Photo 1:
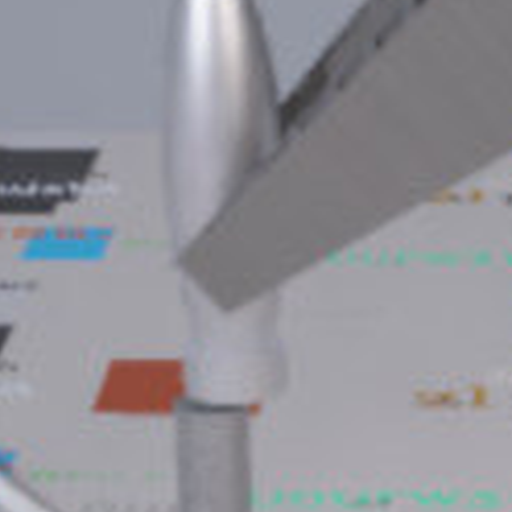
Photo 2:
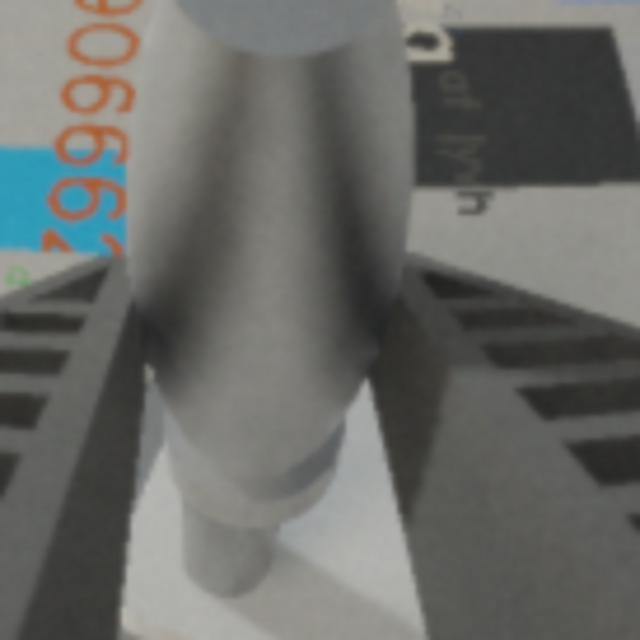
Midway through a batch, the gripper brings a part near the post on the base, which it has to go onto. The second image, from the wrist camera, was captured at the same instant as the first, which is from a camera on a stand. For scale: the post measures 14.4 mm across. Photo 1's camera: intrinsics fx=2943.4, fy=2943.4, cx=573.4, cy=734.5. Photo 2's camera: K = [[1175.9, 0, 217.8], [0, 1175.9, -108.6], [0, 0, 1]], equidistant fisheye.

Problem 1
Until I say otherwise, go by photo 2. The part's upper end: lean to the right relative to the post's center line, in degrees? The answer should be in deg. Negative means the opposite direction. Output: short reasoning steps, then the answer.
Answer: Lower end at (252, 450)
50 mm back along its center line: (267, 211)
If it were straight, that would be at (279, 224)
The difference has a component of 13.0 px to the left
At about 12.58 px/mm, that's 13.0 / 12.58 = 1.0 mm
Its upper end leans asin(1.0 / 50) = 1° that way, so its lower end points to the right
So: -1
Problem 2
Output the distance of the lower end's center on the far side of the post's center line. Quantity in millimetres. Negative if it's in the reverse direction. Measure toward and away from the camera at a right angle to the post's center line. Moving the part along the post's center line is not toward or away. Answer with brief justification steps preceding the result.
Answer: Photo 2: lower end at (252, 450), post at (240, 419)
Photo 1: lower end at (236, 389), post at (211, 402)
Let g be the gap along the axis, d the offset away from photo 2's camera, and s the offset to the right in photo 2
s ≈ 1.8 mm
In photo 2 it looks -3.5 mm out along the axis: 0.39 g + 0.92 d - 0.02 s = -3.5
In photo 1 it looks 2.4 mm out along the axis: 0.95 g + 0.05 d + 0.3 s = 2.4
Solving: g = 2.2 mm, d = -4.7 mm
So: -4.7
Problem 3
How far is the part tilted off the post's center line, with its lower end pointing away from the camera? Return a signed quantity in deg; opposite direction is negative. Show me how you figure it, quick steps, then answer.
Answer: Lower end at (252, 450)
50 mm back along its center line: (267, 211)
If it were straight, that would be at (279, 224)
The difference has a component of 12.0 px further from the camera
At about 10.48 px/mm, that's 12.0 / 10.48 = 1.1 mm
Its upper end leans asin(1.1 / 50) = 1° that way, so its lower end points nearer to the camera
So: -1
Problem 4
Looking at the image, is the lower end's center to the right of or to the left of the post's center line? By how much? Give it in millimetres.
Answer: 1.8 mm right
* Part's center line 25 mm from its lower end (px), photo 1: (229, 263)
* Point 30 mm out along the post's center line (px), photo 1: (206, 249)
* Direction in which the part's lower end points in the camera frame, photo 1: [0.01, 0.91, 0.43]
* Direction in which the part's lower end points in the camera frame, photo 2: [0.00, 0.76, 0.65]
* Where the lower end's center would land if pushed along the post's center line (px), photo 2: (252, 456)
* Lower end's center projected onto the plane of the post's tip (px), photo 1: (237, 400)
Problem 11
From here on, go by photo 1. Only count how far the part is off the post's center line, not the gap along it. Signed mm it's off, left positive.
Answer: -4.9 mm
